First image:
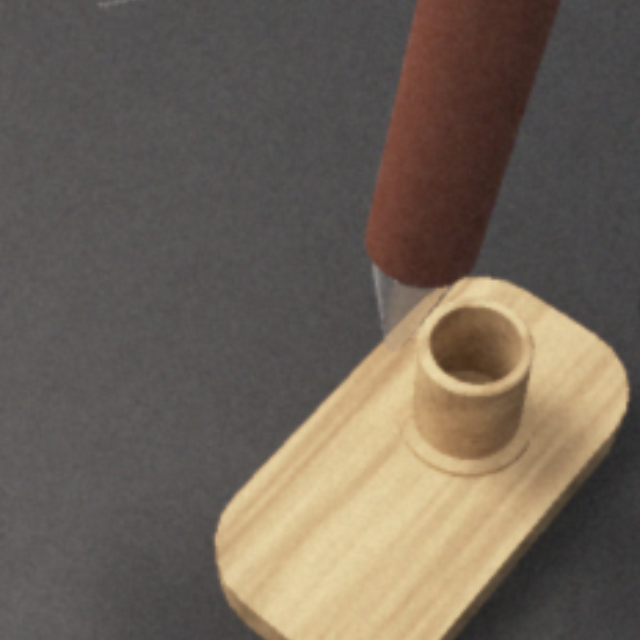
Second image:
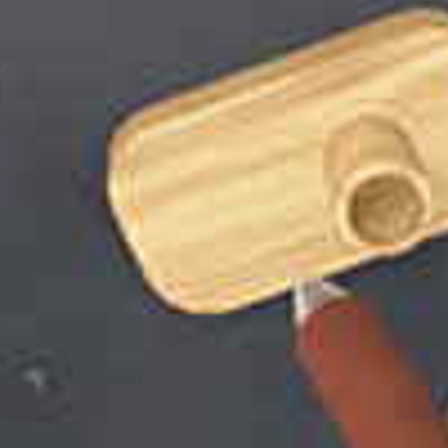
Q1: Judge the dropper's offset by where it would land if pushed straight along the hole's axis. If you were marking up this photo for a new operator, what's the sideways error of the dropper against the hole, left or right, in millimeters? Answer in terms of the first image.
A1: Left, 9.6 mm
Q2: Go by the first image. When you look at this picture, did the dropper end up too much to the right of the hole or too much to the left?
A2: left
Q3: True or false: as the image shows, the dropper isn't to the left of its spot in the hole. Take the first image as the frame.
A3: False
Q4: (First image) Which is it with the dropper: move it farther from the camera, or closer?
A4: Move it farther from the camera, 10.3 mm.
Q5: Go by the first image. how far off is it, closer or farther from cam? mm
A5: closer, 10.3 mm
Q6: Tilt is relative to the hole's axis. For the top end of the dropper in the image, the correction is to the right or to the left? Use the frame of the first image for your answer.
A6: left
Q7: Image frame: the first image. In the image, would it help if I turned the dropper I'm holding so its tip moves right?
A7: Yes
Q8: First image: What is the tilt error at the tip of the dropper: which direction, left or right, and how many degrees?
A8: Left, 7°
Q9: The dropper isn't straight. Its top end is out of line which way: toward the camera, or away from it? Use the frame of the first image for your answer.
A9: away
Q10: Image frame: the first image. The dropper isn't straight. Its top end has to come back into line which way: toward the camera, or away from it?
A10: toward
